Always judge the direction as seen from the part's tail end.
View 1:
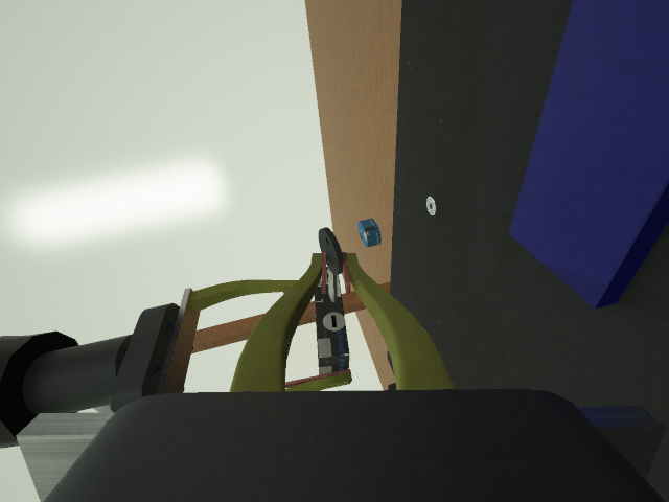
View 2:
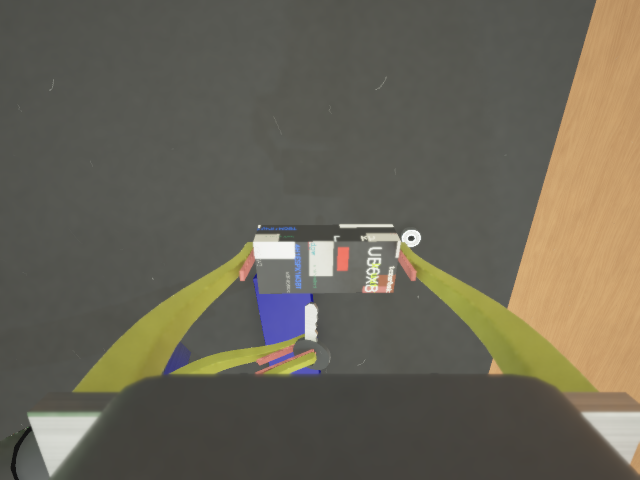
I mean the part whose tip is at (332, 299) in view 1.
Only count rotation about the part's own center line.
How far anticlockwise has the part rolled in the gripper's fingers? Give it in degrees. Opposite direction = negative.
25
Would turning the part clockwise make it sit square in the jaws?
Yes
